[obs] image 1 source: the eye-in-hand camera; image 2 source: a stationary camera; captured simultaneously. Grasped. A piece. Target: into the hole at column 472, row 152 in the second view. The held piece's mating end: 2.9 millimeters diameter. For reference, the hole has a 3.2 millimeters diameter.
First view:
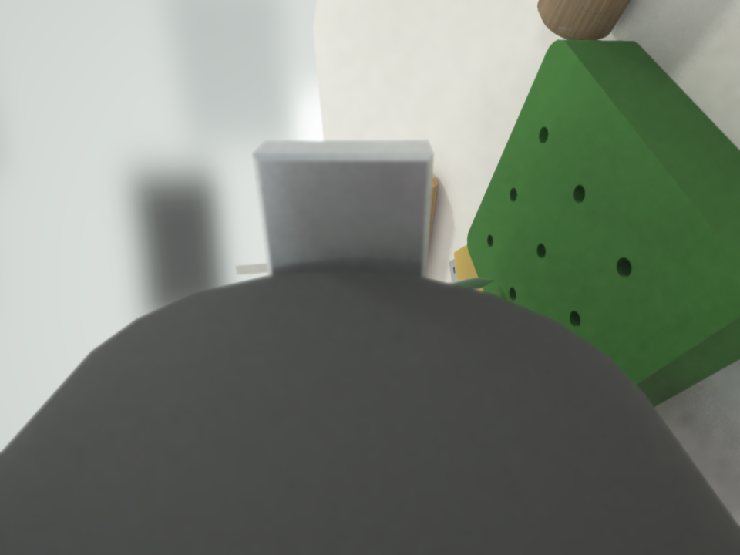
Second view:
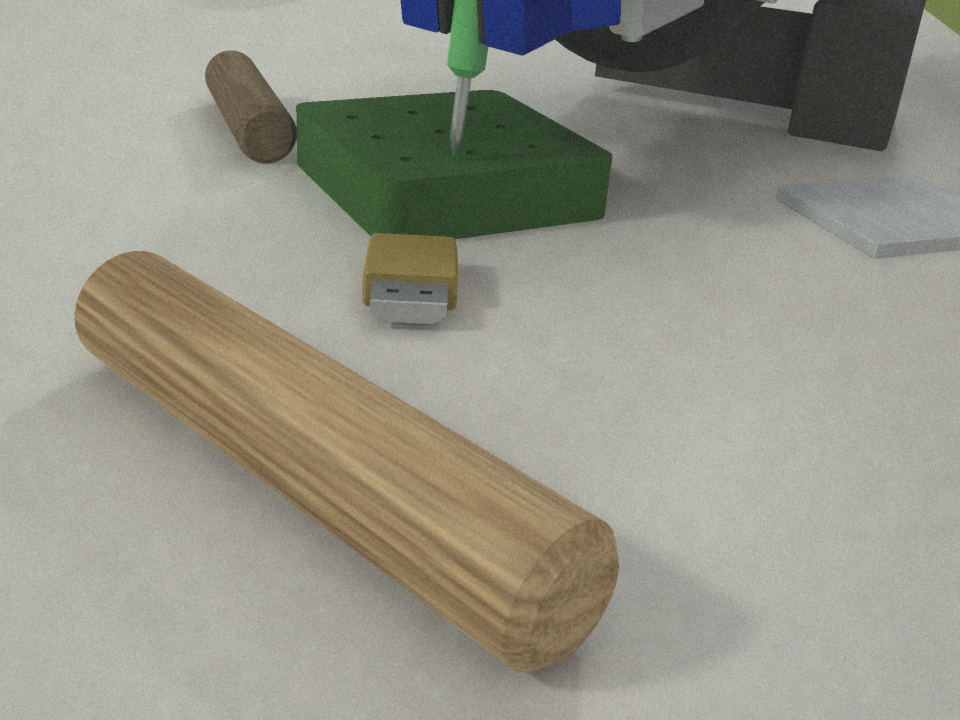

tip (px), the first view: (493, 280)
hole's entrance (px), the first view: (512, 294)
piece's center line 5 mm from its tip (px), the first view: (475, 283)
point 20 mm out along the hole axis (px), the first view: (431, 302)
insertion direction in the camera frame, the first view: [0.98, -0.08, 0.19]
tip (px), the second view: (453, 155)
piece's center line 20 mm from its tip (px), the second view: (466, 64)
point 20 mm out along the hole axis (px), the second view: (478, 63)
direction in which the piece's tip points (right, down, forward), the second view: [-0.14, 0.89, 0.42]
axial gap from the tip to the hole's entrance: 1.1 mm
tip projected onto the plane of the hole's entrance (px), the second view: (453, 160)
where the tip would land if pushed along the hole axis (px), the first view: (497, 280)

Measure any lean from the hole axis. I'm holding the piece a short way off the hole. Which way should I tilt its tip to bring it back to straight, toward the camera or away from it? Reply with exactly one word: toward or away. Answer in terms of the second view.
away

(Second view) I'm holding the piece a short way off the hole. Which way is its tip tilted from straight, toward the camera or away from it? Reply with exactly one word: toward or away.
toward

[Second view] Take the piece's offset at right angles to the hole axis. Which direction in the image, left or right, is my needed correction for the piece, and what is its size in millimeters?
Right, 4.2 mm

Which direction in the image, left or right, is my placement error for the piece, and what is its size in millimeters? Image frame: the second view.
Left, 4.2 mm

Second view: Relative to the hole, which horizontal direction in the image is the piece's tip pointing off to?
Left

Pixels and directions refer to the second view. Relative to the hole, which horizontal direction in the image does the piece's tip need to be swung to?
Right

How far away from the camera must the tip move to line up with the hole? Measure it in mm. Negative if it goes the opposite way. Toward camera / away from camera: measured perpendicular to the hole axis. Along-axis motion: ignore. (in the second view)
6.5
